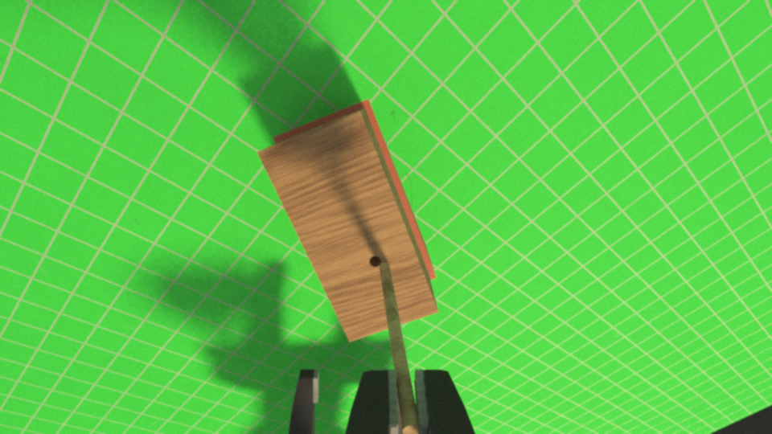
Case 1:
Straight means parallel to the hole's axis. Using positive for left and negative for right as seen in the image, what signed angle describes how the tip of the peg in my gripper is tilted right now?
5.4°
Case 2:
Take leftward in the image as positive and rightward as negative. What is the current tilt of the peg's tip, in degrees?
5.4°
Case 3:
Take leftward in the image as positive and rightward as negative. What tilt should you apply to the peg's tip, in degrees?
-5.4°
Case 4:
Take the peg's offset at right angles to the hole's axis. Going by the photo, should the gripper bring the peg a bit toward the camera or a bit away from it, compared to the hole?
A bit toward the camera, 1.4 mm.
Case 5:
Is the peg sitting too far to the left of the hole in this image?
No
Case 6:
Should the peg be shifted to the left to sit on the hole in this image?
Yes
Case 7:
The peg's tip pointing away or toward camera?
toward
